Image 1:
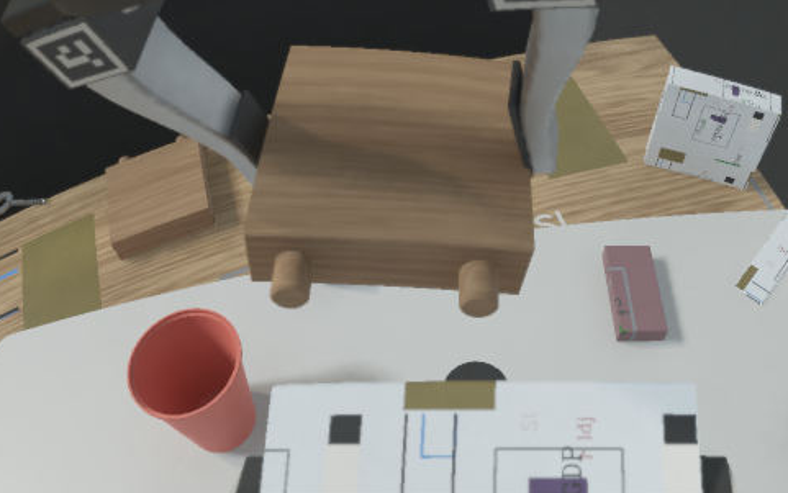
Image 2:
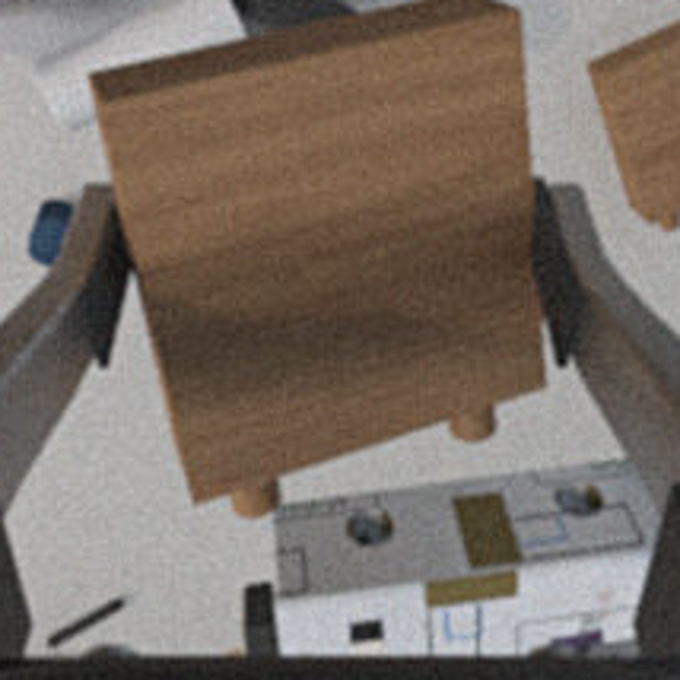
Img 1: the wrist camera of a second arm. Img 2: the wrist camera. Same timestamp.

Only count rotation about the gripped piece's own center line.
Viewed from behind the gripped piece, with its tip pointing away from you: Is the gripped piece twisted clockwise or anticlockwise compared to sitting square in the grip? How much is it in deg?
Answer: 19° anticlockwise
